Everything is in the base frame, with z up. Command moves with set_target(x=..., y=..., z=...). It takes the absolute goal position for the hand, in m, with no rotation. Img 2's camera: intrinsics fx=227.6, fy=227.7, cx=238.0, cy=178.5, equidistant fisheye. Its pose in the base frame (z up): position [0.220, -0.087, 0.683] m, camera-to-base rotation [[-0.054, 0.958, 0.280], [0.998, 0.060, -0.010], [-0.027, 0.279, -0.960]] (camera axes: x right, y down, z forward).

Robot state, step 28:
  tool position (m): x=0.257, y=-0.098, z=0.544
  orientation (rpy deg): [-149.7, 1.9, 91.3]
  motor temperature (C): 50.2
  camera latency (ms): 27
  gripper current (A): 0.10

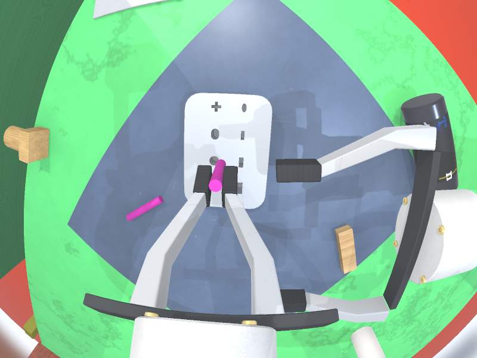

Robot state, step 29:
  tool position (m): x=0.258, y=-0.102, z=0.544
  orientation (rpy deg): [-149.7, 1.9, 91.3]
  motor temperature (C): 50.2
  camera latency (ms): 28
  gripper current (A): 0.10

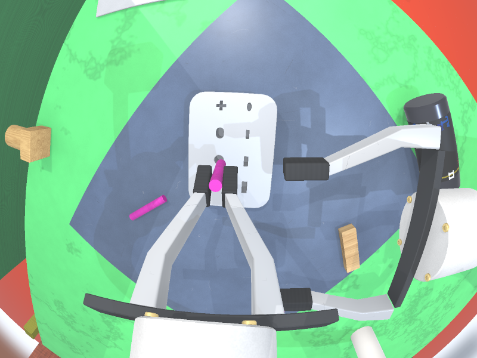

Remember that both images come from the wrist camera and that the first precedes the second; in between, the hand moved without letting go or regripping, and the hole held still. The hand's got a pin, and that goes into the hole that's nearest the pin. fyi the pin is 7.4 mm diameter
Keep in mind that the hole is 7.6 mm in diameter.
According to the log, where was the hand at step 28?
x=0.257, y=-0.098, z=0.544
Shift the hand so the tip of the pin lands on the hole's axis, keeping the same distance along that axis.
set_target(x=0.257, y=-0.105, z=0.544)
